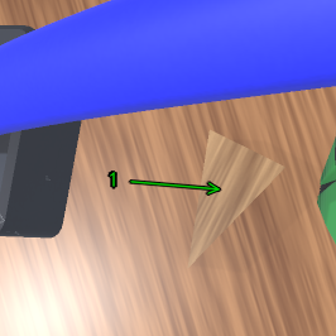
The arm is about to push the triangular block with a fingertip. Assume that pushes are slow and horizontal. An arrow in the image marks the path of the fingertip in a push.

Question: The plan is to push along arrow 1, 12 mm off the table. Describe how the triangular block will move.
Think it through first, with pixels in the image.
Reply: The push goes from [130, 181] to [218, 189].
In the image, it goes mostly right.
The center of mass is at [226, 189].
The push's line passes through the center of mass.
Pushing right, through the center of mass, slides it with almost no turn.
Answer: It slides along with almost no turn.
